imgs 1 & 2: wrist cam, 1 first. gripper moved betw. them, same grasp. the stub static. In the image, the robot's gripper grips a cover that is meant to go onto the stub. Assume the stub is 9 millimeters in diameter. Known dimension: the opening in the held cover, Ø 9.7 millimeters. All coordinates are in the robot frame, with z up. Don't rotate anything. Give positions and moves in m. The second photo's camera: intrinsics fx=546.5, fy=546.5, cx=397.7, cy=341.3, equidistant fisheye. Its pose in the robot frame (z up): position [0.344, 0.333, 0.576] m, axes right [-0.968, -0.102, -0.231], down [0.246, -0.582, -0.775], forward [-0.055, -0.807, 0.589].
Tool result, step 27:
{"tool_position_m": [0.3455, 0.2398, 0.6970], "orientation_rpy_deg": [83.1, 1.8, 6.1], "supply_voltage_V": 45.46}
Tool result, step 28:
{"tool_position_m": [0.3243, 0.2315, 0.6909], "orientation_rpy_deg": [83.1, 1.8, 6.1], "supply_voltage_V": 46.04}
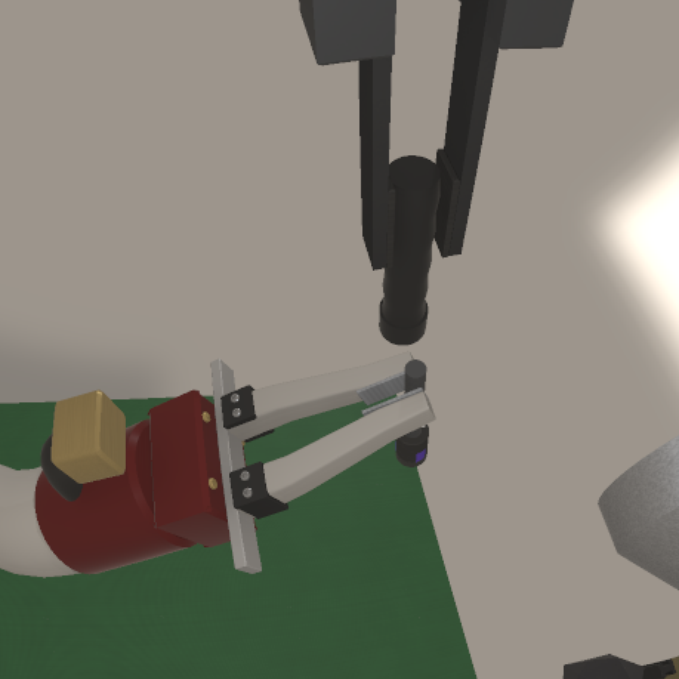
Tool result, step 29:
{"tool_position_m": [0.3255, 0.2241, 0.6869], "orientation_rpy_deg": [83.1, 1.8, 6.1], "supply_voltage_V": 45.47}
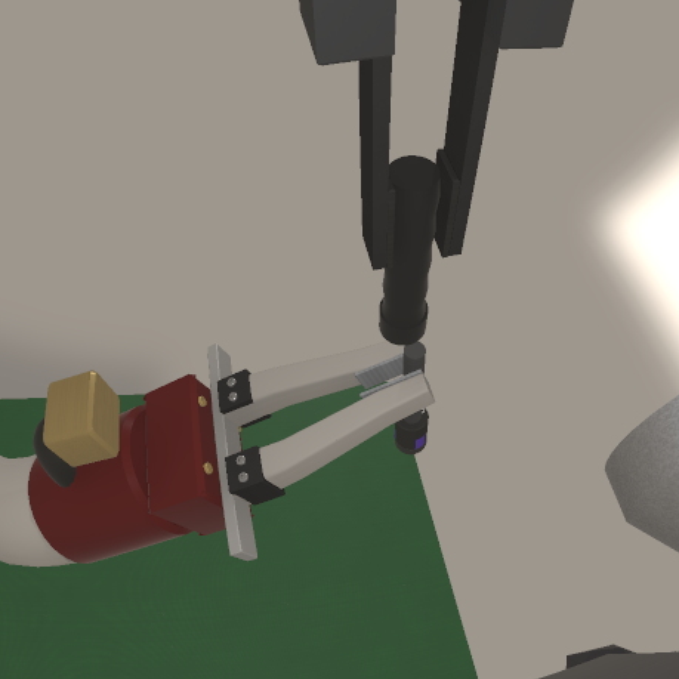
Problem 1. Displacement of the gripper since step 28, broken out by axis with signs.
[0.0012, -0.0074, -0.0040]

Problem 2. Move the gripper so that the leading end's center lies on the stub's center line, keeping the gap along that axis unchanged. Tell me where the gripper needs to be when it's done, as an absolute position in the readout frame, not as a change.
[0.3190, 0.2235, 0.6924]

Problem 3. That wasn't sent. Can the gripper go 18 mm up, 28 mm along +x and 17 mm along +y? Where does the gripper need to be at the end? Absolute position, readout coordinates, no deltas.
[0.3535, 0.2411, 0.7049]

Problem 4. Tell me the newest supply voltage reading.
45.47 V
